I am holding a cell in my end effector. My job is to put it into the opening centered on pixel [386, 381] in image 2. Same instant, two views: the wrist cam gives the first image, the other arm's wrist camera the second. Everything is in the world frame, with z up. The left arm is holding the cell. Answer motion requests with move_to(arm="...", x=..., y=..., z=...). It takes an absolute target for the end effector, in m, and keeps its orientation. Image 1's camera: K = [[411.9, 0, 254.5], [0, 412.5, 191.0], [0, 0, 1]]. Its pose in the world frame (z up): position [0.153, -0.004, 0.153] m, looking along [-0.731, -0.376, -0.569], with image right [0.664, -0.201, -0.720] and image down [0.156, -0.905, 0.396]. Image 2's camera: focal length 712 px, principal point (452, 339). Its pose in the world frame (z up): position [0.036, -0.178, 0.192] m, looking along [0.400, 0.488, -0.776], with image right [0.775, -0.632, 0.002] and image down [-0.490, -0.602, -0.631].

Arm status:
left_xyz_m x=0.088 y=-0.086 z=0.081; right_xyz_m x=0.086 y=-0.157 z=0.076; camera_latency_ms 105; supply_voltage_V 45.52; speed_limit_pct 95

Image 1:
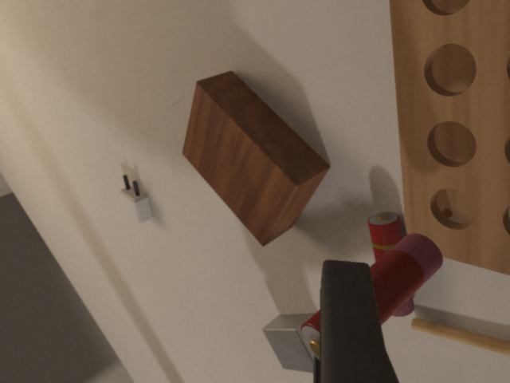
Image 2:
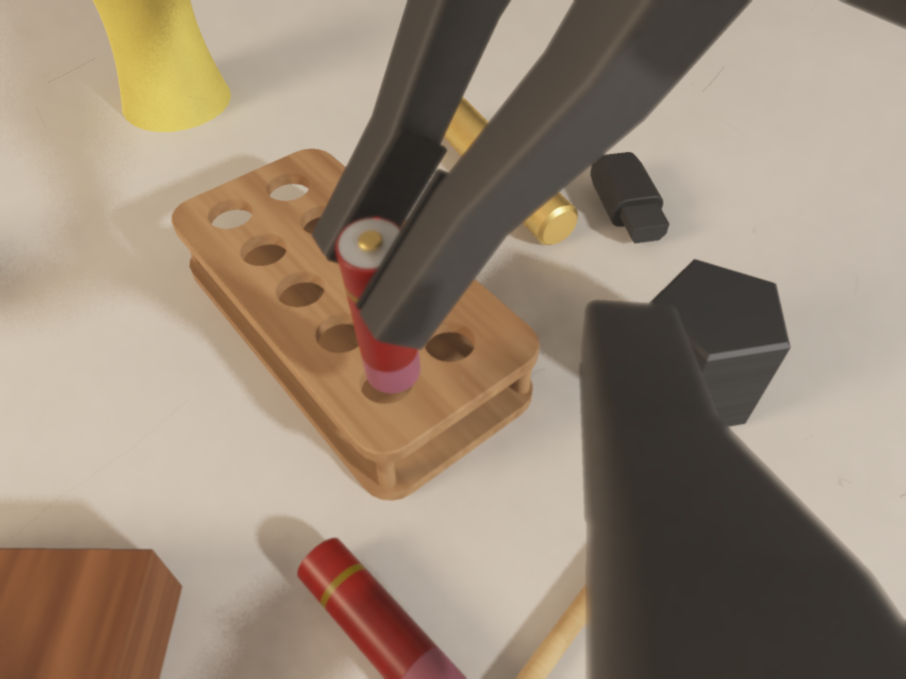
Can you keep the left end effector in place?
move_to(arm="left", x=0.088, y=-0.086, z=0.081)
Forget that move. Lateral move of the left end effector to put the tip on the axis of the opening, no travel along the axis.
move_to(arm="left", x=0.090, y=-0.078, z=0.081)
